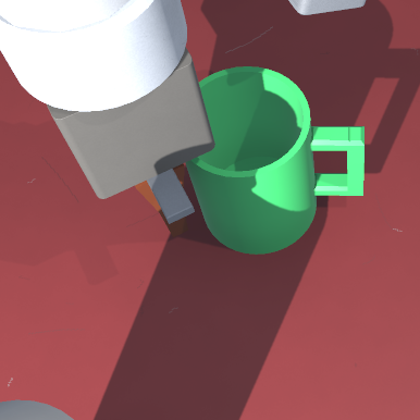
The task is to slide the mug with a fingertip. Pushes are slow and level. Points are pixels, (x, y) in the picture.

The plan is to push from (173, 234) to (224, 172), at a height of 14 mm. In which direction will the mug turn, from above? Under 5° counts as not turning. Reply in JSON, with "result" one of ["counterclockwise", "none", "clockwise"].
{"result": "clockwise"}
